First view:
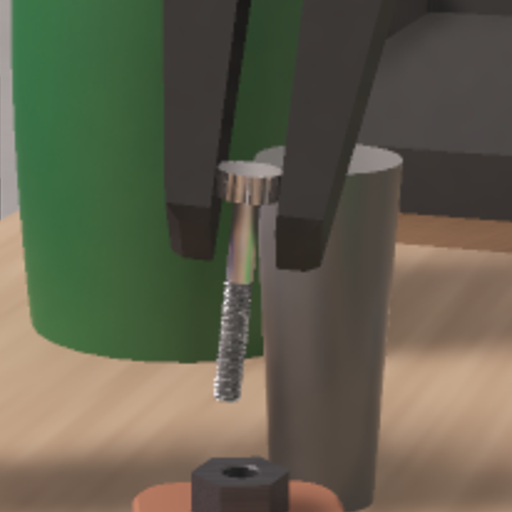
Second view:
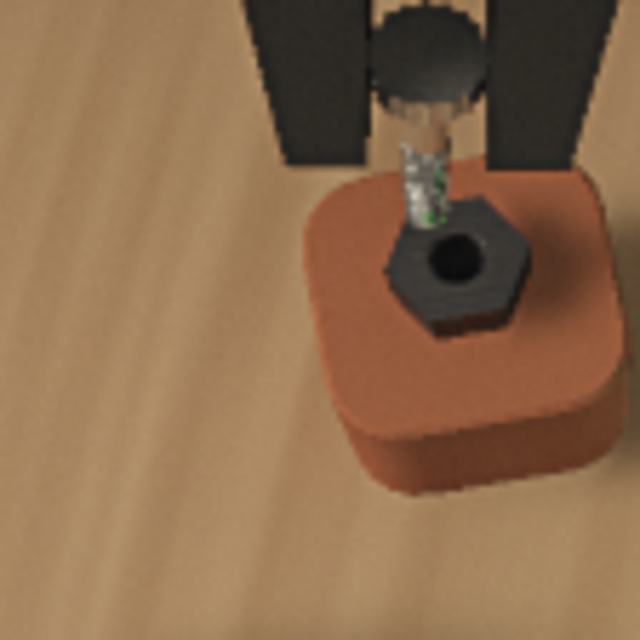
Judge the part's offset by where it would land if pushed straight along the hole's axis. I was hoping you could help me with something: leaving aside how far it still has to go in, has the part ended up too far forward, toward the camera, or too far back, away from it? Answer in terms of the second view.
back
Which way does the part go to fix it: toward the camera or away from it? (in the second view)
Toward the camera, 1.0 mm.
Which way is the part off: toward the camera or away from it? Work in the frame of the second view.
Away from the camera, 1.0 mm.
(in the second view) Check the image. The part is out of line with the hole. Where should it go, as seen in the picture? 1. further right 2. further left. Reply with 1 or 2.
1
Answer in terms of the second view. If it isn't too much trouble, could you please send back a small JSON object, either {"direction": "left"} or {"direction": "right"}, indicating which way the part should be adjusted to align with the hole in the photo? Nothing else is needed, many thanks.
{"direction": "right"}
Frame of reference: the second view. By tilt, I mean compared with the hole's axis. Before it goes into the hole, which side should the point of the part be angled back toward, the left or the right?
It should be angled back toward the right.
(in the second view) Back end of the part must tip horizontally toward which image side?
Left
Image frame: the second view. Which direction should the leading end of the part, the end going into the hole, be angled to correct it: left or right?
right
